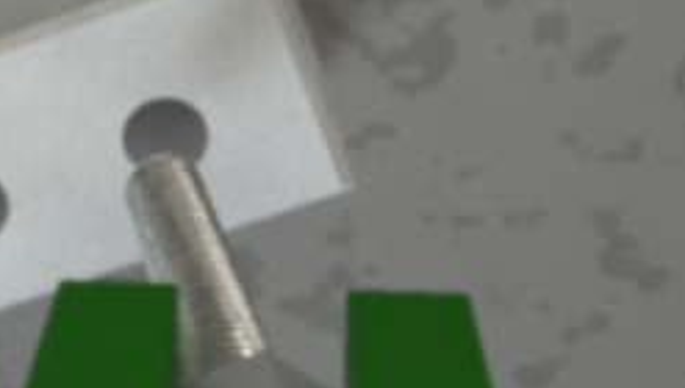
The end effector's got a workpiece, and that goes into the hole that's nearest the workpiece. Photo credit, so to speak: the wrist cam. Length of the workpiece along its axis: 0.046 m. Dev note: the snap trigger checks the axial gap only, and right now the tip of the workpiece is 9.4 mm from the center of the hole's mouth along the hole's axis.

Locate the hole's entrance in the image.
x=165, y=137
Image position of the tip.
x=163, y=188
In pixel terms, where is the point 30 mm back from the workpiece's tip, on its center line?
x=224, y=361
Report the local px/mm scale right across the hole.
9.6
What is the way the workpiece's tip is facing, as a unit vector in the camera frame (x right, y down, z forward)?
[-0.16, -0.30, 0.94]
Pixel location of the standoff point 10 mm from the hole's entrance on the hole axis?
x=168, y=183
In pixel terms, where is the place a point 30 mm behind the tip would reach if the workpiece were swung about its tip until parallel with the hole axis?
x=173, y=363
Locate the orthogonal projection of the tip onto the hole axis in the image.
x=168, y=180
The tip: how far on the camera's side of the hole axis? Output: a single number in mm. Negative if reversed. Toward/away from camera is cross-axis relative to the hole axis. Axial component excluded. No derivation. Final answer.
-1
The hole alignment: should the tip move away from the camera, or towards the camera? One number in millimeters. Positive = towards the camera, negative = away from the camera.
+1
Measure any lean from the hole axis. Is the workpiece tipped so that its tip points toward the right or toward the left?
Its tip points toward the left.
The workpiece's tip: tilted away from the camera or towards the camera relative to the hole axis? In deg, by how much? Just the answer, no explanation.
towards, 1°
